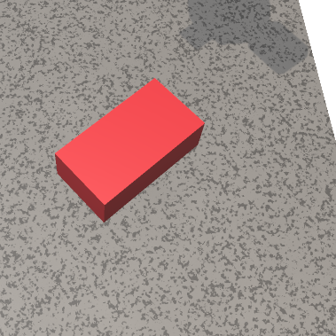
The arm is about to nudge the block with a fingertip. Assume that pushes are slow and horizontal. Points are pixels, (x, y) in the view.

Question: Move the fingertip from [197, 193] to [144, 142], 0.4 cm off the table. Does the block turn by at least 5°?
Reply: Yes.
